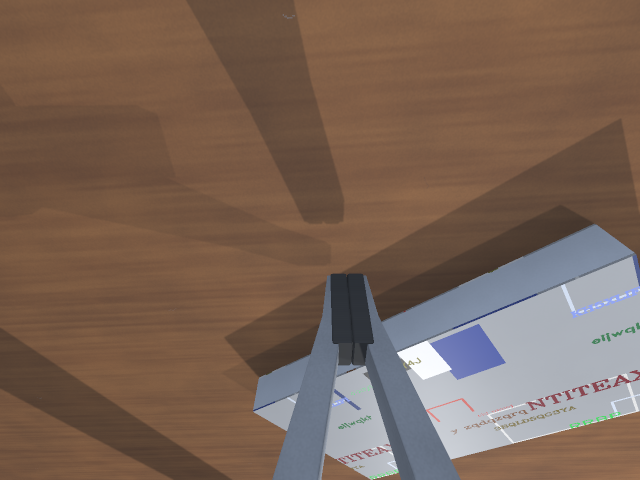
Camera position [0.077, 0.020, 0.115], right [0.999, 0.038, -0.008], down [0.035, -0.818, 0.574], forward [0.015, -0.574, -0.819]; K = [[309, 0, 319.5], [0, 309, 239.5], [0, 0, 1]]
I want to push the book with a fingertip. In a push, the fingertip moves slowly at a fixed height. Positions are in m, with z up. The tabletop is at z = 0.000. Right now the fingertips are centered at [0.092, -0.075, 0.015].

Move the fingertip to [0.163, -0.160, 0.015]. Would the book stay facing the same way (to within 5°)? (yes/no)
yes

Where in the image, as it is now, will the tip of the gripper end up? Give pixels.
[452, 393]
